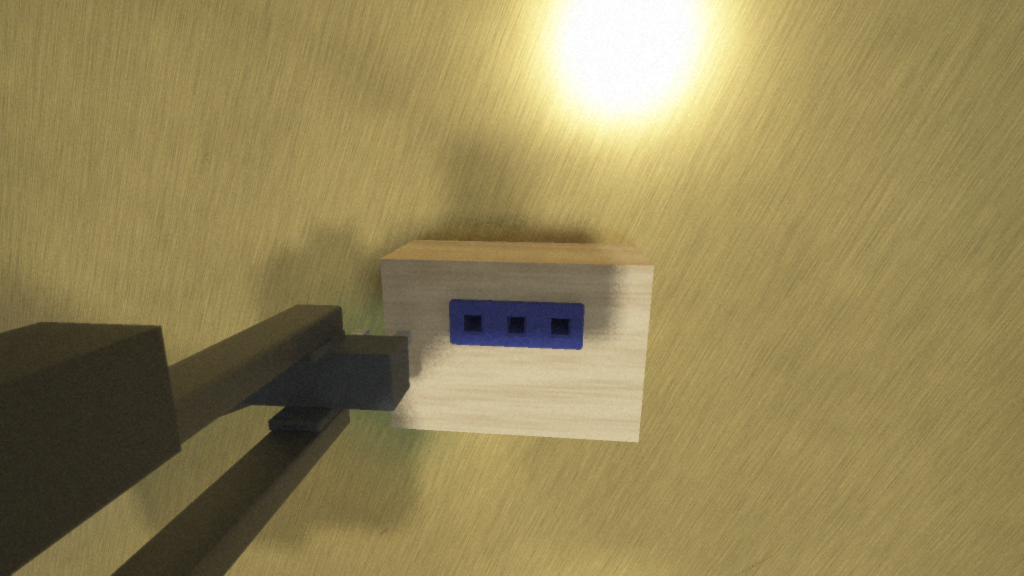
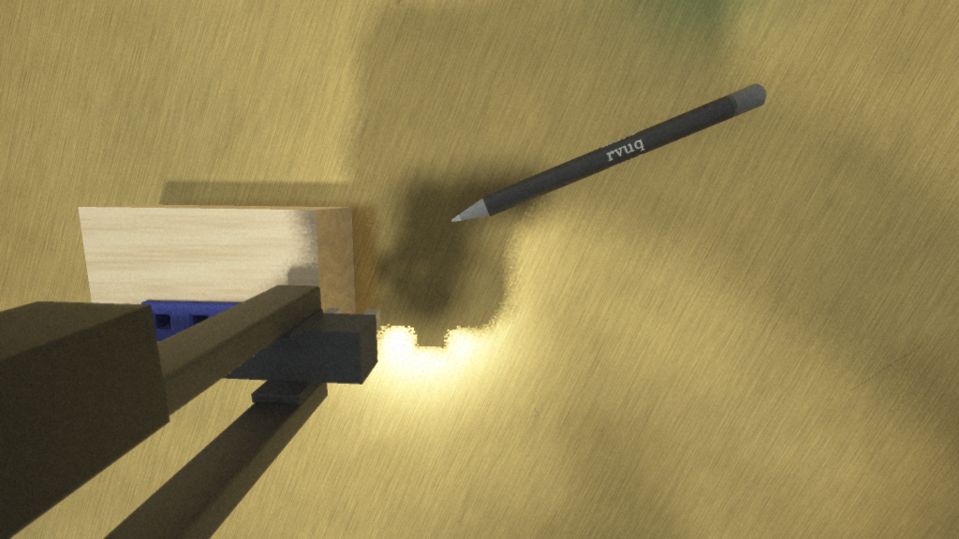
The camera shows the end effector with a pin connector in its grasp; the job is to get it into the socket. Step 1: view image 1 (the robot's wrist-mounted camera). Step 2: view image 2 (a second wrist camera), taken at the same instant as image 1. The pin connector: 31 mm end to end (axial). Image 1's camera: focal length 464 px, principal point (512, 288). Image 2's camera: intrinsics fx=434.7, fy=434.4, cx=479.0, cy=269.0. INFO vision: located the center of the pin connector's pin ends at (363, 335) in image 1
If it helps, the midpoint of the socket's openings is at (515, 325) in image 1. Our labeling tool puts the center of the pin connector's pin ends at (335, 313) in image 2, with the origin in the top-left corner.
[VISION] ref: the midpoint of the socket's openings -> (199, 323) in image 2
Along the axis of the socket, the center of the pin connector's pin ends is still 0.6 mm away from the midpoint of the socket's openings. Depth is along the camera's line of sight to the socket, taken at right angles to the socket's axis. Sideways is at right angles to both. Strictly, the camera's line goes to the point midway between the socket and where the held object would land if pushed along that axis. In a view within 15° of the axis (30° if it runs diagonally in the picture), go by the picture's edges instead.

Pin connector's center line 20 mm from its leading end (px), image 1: (331, 361)
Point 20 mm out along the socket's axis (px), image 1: (507, 355)
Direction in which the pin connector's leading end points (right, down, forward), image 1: [0.07, -0.22, 0.97]
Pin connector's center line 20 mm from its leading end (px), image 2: (304, 338)
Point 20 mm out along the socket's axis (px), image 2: (147, 345)
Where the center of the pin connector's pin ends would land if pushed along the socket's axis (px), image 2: (336, 313)
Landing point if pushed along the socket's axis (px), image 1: (364, 334)
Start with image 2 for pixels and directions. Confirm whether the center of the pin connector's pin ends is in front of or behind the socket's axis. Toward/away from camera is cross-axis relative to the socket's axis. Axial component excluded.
In front
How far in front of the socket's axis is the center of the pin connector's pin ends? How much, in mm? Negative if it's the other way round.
39.9
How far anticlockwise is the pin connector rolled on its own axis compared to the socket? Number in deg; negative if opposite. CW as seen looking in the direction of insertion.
0
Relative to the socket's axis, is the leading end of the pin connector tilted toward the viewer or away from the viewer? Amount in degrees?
3° toward
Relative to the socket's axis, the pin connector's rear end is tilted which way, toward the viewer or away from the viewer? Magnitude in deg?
3° away
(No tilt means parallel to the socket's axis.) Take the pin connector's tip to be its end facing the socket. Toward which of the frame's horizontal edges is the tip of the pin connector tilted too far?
Toward the top edge
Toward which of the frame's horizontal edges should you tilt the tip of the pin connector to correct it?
Toward the bottom edge
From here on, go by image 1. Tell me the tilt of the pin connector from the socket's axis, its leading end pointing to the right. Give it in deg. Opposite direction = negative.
-1
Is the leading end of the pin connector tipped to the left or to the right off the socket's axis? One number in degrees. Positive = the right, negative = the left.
-1
